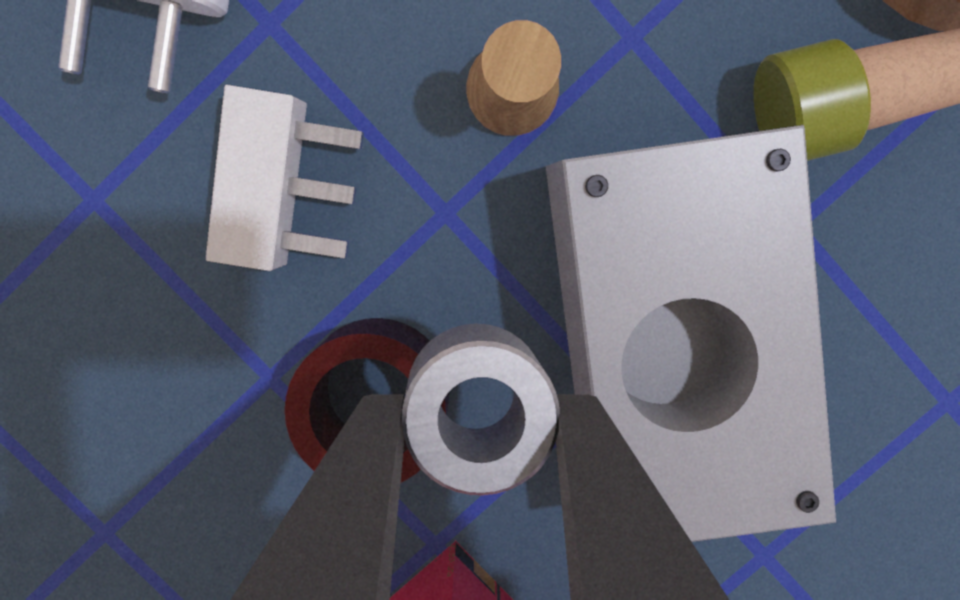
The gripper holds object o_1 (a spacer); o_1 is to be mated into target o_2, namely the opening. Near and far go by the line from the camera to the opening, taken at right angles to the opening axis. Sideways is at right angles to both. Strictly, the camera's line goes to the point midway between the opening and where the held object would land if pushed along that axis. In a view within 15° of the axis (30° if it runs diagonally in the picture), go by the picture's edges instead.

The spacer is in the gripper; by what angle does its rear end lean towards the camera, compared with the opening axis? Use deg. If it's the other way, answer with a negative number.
0
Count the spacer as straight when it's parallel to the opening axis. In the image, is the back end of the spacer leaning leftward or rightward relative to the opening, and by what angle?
Rightward, 3°
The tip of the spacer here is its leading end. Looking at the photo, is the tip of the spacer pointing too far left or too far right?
It's pointing too far left.
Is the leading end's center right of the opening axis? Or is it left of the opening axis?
Left
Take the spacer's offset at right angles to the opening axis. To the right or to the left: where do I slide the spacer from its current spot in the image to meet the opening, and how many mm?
To the right, 36 mm
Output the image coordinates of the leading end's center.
(475, 391)
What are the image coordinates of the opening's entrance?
(689, 365)
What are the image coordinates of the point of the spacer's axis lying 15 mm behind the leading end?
(480, 413)
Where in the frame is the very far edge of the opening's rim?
(721, 423)
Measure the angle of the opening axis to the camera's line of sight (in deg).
20°
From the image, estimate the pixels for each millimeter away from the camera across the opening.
5.1
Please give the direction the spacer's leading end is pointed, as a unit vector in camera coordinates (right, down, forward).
[-0.05, -0.11, 0.99]
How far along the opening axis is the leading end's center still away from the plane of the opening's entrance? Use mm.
10 mm
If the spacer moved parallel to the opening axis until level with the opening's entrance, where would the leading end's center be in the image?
(476, 377)
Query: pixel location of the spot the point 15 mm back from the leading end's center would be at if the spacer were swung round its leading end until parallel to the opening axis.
(475, 416)
